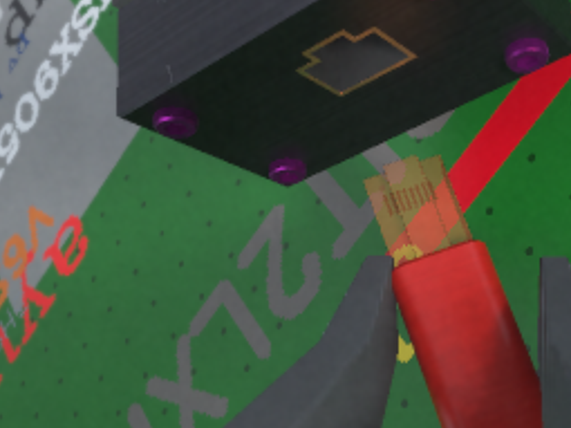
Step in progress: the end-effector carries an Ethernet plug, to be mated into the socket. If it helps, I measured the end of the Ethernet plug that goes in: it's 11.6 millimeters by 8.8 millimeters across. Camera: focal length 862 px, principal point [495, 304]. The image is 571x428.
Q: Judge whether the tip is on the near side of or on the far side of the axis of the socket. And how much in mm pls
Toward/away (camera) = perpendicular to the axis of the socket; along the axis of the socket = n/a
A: far side, 14.4 mm
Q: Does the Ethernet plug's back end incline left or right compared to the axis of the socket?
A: right
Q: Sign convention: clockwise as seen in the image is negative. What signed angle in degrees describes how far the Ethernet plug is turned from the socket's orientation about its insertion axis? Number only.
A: -33
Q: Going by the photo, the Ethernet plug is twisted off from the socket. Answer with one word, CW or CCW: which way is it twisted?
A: CW
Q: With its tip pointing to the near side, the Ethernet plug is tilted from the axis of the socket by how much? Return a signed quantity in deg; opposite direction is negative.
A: 1
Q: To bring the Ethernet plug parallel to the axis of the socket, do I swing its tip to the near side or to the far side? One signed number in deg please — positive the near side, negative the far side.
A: -1
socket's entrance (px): [356, 63]
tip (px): [403, 175]
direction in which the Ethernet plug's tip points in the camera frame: [-0.35, -0.90, 0.26]
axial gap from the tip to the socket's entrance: 9.9 mm
